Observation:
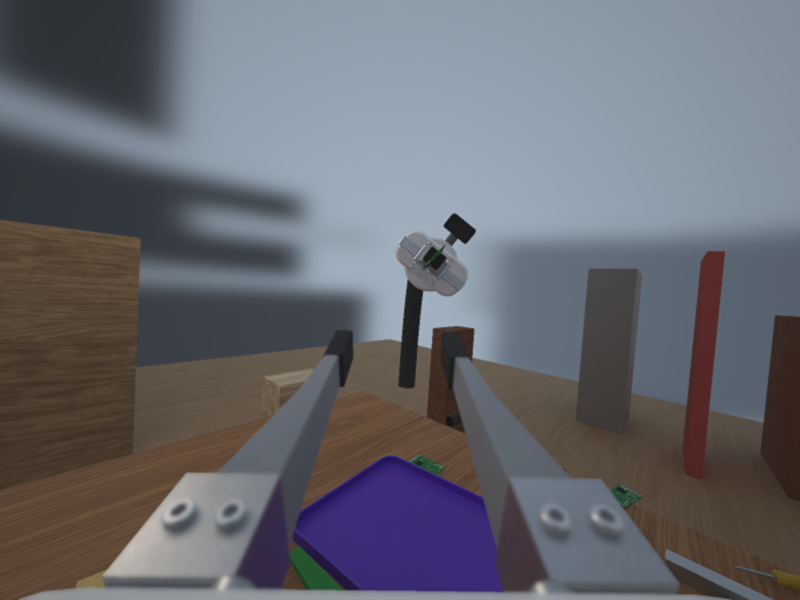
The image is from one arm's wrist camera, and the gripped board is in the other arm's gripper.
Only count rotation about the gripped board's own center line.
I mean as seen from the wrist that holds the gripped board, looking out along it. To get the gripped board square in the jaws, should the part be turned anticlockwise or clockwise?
clockwise
